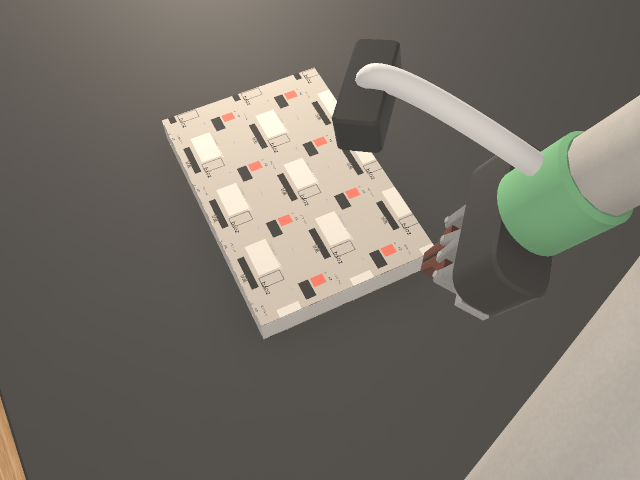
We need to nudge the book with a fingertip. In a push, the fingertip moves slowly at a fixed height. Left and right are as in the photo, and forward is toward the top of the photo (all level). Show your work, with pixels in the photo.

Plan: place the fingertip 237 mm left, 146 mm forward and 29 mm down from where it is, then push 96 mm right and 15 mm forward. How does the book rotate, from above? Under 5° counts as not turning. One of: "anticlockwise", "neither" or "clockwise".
Center of mass: (291, 189)
Path: (124, 131) to (242, 117)
Looking along the push, its line passes 77 mm left of the center of mass.
Pushing on the left turns it clockwise.
Answer: clockwise
